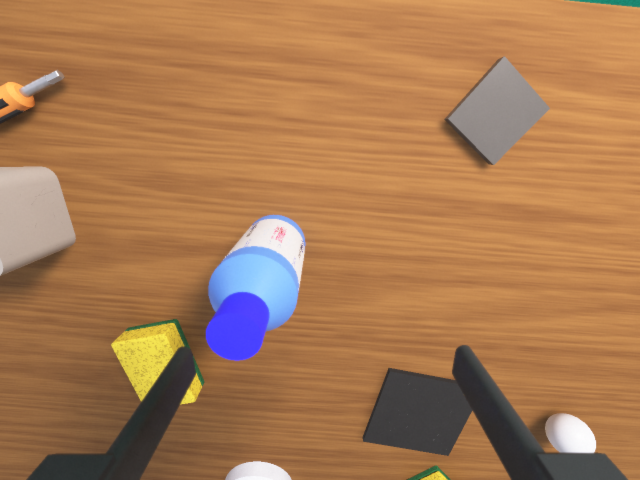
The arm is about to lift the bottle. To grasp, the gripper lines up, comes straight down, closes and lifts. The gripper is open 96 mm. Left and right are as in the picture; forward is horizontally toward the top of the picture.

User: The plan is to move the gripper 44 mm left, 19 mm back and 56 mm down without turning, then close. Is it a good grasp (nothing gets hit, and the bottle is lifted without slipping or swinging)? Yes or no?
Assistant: Yes

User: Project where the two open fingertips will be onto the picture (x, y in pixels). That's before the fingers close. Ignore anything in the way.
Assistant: (163, 317) and (329, 316)

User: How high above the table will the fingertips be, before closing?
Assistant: 114 mm

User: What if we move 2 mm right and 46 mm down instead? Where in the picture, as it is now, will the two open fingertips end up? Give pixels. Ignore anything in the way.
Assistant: (234, 297) and (417, 296)

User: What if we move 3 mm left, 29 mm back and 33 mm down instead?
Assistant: (223, 359) and (409, 359)

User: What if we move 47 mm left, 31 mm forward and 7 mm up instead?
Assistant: (23, 297) and (326, 294)

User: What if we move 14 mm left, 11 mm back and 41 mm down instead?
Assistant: (203, 322) and (389, 321)
